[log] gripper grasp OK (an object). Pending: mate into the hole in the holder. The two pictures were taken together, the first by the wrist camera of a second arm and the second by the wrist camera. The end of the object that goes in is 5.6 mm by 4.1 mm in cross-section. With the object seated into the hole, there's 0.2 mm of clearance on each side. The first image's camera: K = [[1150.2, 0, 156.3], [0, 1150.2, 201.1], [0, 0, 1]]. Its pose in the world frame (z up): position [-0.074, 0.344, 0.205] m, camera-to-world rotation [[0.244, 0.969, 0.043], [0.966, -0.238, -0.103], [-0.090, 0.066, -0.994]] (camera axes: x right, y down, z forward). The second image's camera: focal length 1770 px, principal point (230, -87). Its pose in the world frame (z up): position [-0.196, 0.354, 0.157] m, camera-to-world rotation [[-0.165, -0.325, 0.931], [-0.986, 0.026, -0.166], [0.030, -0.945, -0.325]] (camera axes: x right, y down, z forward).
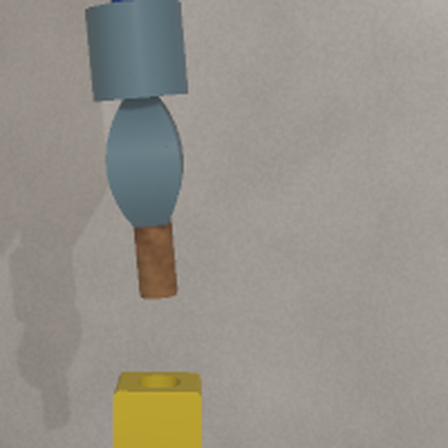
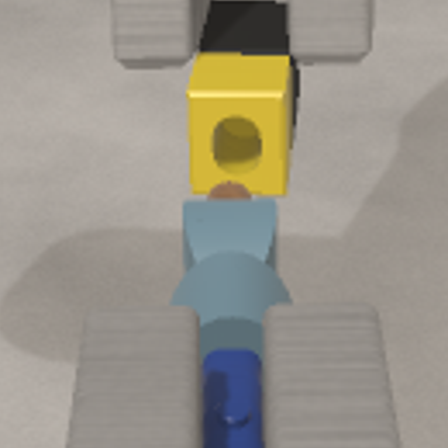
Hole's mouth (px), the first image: (159, 381)
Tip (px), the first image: (159, 294)
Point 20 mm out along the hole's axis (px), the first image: (160, 196)
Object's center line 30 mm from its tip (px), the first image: (133, 16)
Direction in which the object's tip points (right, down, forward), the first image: [0.09, 0.99, 0.09]
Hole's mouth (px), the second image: (236, 145)
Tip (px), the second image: (229, 208)
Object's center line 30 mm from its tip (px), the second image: (232, 398)
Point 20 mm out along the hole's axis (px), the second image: (216, 255)
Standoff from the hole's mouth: 9.2 mm
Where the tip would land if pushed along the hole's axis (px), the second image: (238, 160)
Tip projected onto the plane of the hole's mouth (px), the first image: (158, 378)
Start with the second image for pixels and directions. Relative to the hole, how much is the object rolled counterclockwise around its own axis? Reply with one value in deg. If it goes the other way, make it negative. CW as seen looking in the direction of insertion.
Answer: -1
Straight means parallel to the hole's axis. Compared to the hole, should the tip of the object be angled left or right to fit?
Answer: Right.
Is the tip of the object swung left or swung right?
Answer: It's swung left.
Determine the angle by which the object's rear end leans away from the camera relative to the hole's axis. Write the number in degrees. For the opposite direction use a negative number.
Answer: -3
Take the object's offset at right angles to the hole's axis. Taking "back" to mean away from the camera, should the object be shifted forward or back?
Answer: forward
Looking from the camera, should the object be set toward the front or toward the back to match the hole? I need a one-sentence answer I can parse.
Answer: It should be set toward the front.
